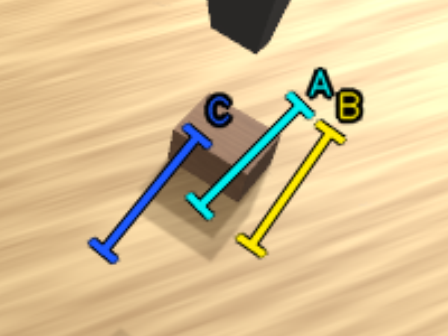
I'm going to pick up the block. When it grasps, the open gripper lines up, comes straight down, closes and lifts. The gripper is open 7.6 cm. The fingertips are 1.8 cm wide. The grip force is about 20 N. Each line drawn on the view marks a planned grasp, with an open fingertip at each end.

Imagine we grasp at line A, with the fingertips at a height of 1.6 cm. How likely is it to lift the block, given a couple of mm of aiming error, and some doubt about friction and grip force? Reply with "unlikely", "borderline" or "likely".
likely
